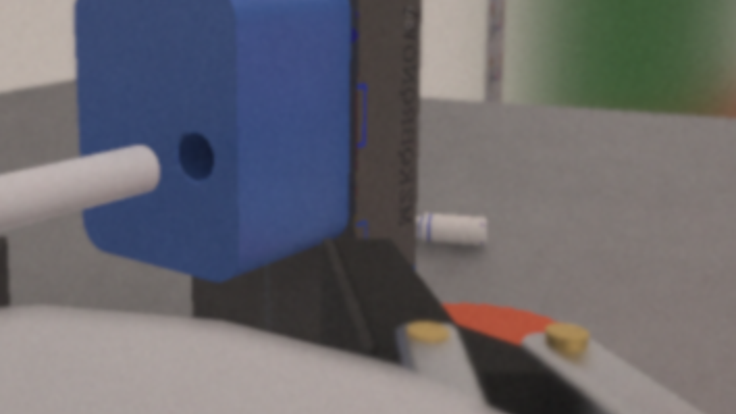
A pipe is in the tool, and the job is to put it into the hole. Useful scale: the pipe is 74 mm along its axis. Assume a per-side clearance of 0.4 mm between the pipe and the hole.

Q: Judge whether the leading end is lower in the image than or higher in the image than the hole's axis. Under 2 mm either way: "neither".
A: neither
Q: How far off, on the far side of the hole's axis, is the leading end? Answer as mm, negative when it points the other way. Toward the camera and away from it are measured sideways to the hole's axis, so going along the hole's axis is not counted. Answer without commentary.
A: 0.1
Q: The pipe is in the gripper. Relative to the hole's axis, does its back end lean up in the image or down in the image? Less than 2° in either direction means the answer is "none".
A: none
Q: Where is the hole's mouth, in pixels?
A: (194, 157)
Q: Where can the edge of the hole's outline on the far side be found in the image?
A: (177, 161)
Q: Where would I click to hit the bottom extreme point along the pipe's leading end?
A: (148, 191)
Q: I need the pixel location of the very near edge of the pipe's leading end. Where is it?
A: (158, 164)
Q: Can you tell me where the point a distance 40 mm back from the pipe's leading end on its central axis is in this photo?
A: (2, 202)
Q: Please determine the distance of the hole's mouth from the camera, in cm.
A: 24.8 cm
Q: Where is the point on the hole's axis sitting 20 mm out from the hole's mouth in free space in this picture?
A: (135, 171)
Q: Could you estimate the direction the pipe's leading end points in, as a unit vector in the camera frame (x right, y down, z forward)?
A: [0.67, -0.16, 0.72]
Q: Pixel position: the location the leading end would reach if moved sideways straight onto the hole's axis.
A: (143, 169)
